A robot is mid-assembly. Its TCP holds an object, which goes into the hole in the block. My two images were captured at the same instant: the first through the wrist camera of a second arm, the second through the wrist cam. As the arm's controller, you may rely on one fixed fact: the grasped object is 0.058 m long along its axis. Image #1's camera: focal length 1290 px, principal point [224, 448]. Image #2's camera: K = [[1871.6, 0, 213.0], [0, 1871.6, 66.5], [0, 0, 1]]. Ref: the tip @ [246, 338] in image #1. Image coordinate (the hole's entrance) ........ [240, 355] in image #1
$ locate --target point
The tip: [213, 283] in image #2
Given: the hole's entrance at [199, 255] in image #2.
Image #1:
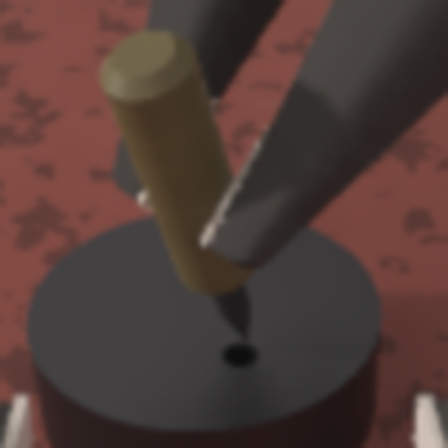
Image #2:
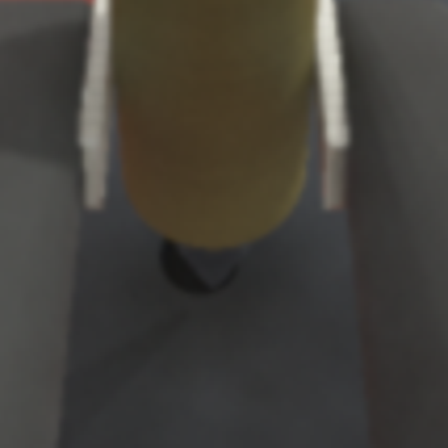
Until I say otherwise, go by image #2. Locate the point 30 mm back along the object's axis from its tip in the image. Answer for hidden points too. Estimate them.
[213, 78]

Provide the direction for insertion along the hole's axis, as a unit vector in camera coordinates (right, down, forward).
[-0.02, 0.26, 0.97]

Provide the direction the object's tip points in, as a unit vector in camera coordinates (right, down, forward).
[0.00, 0.52, 0.85]

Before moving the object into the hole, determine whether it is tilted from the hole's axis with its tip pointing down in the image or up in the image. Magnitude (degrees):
Down, 17°

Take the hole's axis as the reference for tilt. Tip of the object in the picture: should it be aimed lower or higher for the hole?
higher

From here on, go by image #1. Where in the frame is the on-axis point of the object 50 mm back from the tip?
[161, 103]

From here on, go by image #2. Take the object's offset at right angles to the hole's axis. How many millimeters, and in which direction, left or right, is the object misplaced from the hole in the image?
1.0 mm, right

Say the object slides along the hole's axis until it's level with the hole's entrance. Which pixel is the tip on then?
[213, 286]

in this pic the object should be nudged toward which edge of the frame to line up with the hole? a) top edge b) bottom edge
a

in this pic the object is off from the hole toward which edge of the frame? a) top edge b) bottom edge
b

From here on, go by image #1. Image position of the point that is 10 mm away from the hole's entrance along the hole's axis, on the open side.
[238, 305]

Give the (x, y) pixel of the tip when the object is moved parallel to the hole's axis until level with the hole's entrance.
[246, 345]

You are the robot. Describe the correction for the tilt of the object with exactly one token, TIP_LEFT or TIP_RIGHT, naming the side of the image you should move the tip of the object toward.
TIP_LEFT

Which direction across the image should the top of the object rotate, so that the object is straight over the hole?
Right

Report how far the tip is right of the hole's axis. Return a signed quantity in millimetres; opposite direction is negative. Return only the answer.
1.1
